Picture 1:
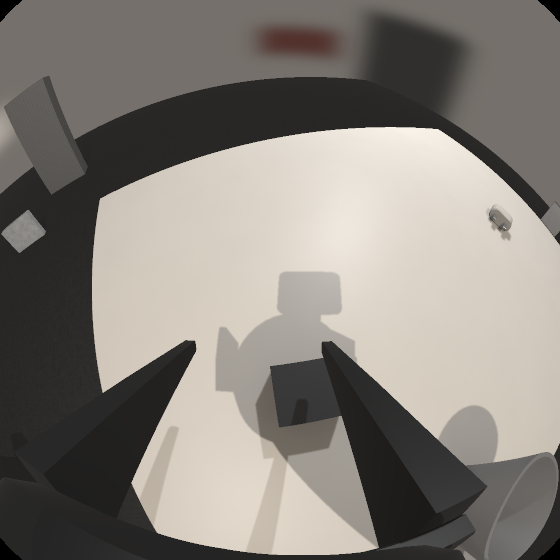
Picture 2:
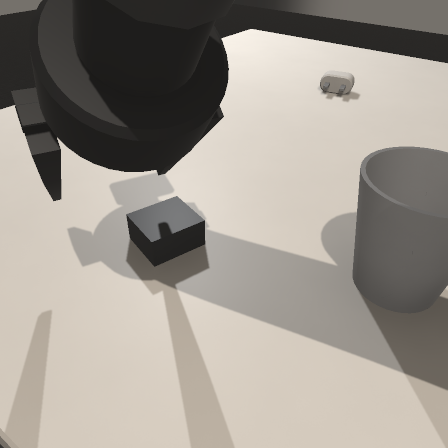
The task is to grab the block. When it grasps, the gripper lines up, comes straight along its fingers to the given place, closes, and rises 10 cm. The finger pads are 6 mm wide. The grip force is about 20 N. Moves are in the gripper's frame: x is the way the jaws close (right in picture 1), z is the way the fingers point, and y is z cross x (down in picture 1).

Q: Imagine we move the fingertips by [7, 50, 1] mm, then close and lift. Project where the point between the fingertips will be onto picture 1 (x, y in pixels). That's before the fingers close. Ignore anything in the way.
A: [272, 416]

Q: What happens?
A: A finger hits the block on the way in.
